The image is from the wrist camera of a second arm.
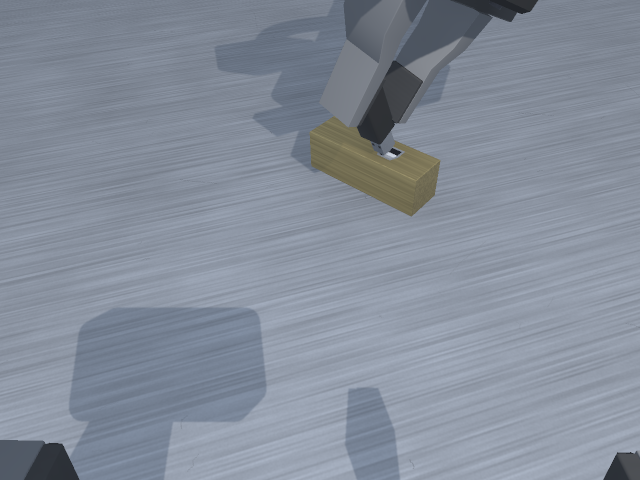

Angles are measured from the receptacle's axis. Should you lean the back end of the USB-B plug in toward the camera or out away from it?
away
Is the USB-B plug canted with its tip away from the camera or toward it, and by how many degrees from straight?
Tip away from the camera, 21°
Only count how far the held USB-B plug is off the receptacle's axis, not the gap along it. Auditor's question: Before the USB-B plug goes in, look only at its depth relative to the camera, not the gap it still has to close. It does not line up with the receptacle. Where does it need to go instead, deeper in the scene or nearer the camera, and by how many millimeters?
Nearer the camera, 2 mm
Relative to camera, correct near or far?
Near
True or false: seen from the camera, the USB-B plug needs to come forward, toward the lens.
True
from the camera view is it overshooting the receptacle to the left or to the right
to the left
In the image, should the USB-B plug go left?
No
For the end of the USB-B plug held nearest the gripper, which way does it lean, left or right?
left
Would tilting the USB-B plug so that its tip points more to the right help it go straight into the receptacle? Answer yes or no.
no
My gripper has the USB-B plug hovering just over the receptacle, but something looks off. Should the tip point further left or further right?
Further left.
